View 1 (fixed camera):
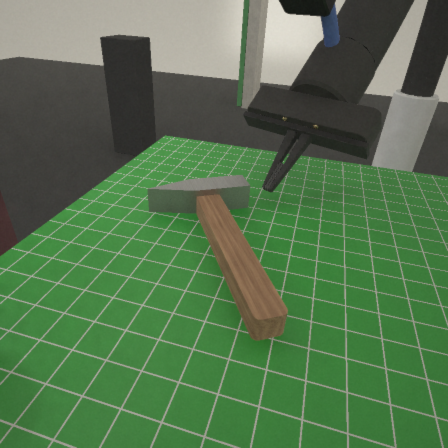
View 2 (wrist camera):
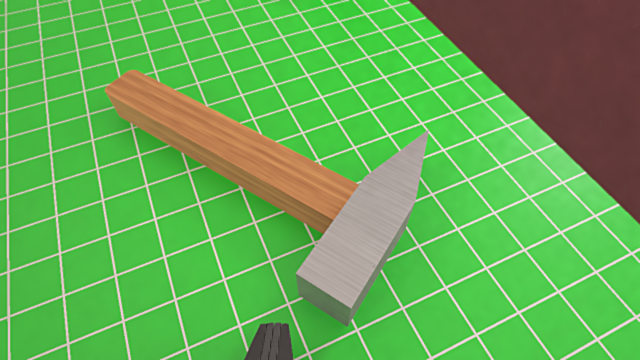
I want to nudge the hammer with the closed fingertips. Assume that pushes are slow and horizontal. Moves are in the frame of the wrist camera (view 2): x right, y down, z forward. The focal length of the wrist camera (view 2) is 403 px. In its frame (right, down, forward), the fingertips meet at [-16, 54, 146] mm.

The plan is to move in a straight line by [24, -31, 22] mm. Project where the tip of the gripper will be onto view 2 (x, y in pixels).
[338, 236]

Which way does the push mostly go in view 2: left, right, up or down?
up

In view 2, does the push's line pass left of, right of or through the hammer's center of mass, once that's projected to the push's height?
Through it

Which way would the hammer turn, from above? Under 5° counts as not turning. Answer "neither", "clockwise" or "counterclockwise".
neither

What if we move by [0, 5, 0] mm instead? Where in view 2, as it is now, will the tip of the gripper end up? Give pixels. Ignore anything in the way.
[275, 342]
